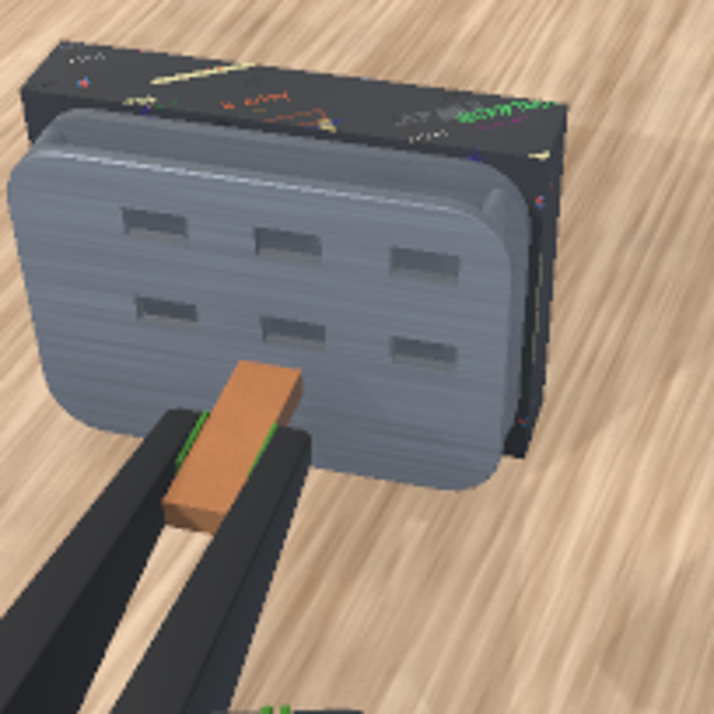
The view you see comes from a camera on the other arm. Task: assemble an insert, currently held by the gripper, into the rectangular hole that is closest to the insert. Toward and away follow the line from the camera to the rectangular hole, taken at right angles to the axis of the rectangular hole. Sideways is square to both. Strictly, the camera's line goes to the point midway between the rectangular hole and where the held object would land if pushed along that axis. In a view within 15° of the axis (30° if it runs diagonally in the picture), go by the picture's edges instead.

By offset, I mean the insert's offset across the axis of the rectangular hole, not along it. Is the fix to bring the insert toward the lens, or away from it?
Toward the lens, 2 mm.

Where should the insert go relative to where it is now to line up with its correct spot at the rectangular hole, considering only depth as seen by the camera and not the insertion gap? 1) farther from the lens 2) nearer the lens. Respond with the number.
2
